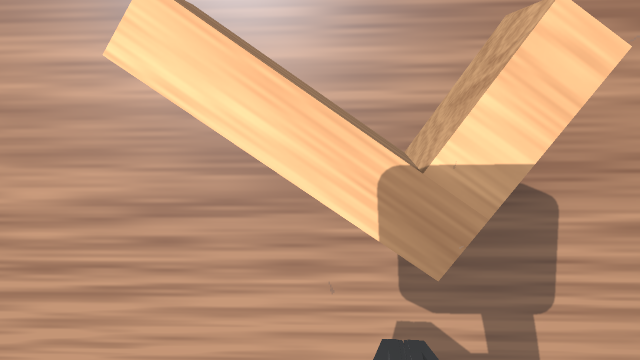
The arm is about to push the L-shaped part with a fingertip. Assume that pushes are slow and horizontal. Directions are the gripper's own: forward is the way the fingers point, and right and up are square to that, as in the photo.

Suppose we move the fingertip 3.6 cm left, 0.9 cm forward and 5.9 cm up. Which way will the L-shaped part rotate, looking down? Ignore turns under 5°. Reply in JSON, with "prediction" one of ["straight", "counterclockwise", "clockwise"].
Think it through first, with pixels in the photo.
The push goes from [402, 346] to [257, 108].
In the photo, it goes mostly up.
The center of mass is at [367, 123]. Projected to the push's height, it's at [370, 128].
The push's line passes left of the center of mass.
Pushing up, left of the center of mass, turns it clockwise.
Answer: {"prediction": "clockwise"}
